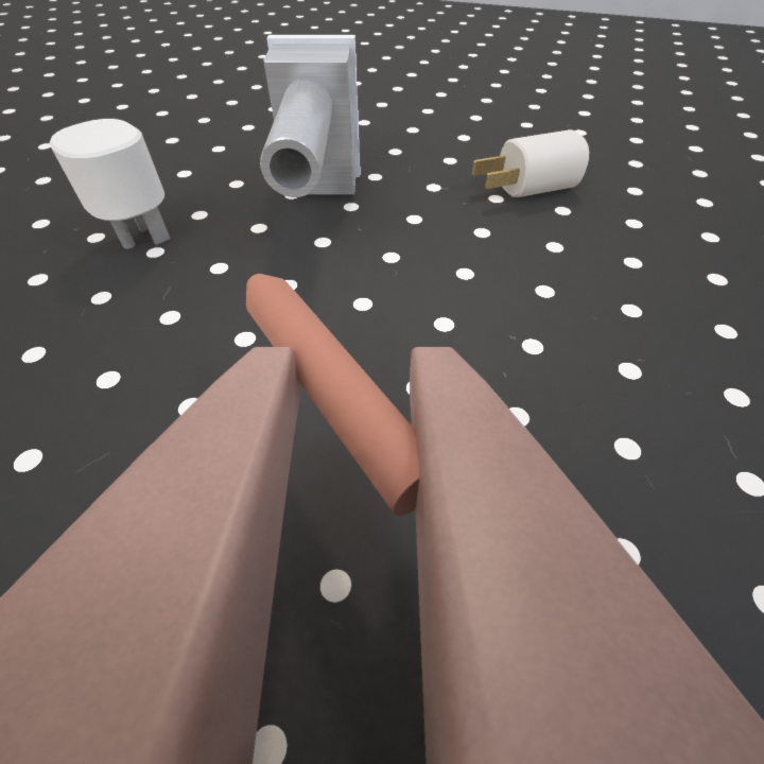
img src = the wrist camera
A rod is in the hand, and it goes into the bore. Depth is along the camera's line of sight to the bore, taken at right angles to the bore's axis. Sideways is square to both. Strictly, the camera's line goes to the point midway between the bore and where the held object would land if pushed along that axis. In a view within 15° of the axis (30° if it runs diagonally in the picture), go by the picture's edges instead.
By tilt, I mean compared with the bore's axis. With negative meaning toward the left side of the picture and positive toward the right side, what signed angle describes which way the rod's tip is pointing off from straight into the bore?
-30°
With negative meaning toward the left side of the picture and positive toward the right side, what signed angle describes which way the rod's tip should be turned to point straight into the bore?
+30°
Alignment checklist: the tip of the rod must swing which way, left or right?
right
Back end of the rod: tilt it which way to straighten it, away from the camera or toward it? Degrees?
Away from the camera, 16°
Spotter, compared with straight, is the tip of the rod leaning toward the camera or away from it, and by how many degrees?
Away from the camera, 16°
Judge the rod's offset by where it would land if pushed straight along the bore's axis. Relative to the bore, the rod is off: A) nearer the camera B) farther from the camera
B
